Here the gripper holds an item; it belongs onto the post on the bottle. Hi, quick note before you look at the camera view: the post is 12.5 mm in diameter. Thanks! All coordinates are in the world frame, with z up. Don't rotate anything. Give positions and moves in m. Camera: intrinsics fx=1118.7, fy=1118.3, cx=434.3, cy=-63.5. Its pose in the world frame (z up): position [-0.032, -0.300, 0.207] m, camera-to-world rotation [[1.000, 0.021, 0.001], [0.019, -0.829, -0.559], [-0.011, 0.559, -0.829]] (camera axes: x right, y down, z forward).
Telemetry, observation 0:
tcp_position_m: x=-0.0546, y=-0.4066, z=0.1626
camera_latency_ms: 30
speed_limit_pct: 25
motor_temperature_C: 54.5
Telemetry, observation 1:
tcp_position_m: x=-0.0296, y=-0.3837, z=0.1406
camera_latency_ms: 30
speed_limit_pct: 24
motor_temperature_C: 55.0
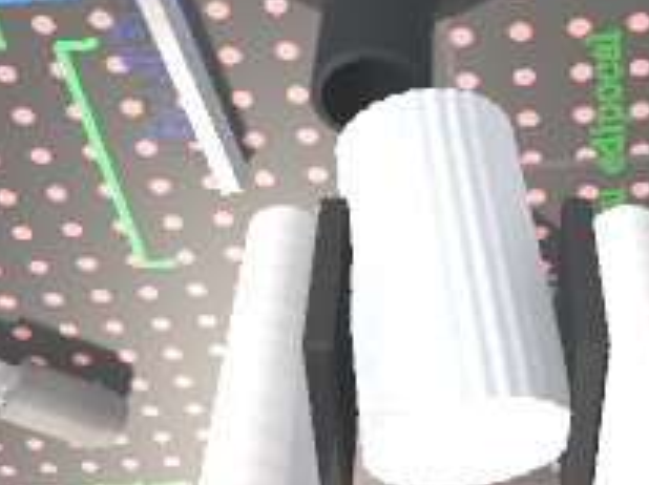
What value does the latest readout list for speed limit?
24%
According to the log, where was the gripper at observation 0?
x=-0.0546, y=-0.4066, z=0.1626
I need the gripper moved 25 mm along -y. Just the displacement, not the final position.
x=0.0000, y=-0.0250, z=0.0000
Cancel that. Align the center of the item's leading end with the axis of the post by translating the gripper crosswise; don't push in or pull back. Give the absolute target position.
x=-0.0351, y=-0.3814, z=0.1406
